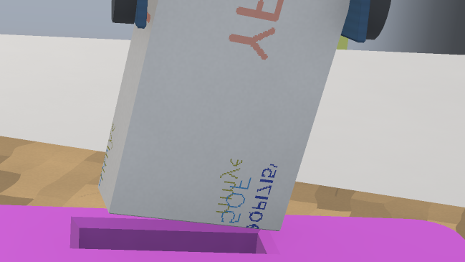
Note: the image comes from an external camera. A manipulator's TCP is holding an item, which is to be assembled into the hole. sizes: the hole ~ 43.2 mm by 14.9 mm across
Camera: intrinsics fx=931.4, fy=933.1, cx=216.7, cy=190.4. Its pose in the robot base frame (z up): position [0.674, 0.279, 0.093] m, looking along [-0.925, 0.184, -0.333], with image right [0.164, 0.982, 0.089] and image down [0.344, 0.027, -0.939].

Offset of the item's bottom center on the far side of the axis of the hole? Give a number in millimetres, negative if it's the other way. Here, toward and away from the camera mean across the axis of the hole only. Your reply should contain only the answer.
1
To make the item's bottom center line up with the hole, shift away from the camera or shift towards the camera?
towards
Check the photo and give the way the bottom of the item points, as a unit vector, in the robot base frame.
[-0.07, -0.15, -0.99]
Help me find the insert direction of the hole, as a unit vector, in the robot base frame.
[0.00, 0.00, -1.00]
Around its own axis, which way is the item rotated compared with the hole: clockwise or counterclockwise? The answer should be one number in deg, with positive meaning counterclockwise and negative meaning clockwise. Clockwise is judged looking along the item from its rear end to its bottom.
10.2
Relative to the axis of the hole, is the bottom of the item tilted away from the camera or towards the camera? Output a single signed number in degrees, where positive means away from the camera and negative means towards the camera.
2.3
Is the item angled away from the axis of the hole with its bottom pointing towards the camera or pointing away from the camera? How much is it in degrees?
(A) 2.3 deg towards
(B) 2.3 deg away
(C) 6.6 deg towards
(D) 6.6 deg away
B
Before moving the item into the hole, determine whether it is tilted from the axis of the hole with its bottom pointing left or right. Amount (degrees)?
9.4 deg left
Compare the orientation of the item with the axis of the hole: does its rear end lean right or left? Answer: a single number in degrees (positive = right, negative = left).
9.4
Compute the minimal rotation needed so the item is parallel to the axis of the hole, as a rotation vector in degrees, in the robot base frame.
[9, -4, 0]
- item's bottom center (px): (189, 210)
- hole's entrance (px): (173, 235)
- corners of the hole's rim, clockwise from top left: (79, 219), (258, 225), (270, 250), (79, 245)
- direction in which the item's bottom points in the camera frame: [-0.25, 0.90, 0.36]
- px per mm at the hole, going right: 4.3
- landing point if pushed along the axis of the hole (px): (187, 234)
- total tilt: 9.6 deg
